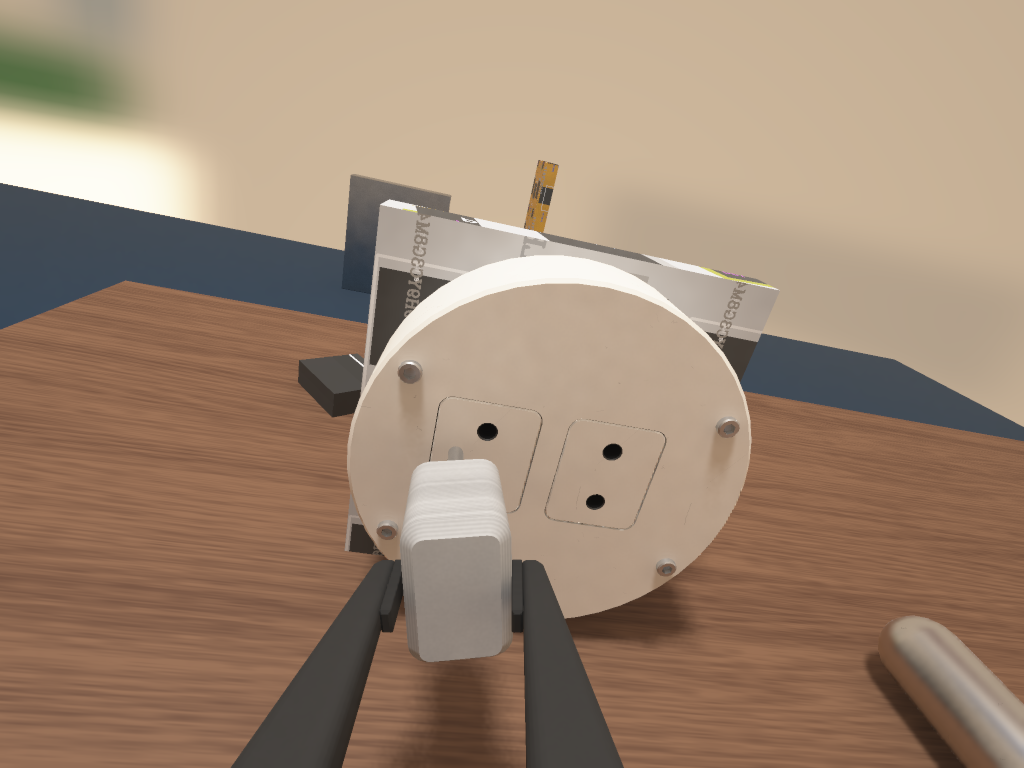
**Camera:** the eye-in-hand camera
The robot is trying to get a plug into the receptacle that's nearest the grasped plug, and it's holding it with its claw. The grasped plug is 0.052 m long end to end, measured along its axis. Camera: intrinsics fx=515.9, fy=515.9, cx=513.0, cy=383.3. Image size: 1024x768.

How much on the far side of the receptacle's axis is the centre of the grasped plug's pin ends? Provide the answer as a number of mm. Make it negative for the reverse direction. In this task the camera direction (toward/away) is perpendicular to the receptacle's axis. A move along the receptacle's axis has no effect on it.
+4.7
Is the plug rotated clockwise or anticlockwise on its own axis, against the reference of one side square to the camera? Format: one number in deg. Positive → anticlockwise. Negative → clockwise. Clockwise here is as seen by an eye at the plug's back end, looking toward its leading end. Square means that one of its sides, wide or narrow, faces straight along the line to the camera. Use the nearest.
+2
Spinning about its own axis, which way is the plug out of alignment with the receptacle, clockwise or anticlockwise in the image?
It's out anticlockwise.
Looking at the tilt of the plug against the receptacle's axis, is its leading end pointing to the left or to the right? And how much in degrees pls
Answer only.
3 degrees left
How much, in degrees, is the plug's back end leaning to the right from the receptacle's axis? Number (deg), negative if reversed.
+3
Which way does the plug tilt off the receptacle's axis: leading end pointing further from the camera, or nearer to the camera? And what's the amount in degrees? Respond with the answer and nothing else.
10 degrees further
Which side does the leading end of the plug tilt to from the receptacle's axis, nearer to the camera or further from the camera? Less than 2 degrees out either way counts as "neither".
further
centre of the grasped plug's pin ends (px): [456, 482]
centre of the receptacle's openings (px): [481, 458]
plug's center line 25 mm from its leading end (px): [457, 527]
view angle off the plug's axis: 26 degrees
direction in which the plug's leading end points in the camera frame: [-0.11, -0.26, 0.96]
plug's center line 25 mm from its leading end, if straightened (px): [451, 542]
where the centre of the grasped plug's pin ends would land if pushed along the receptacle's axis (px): [458, 470]
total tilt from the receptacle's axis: 10 degrees
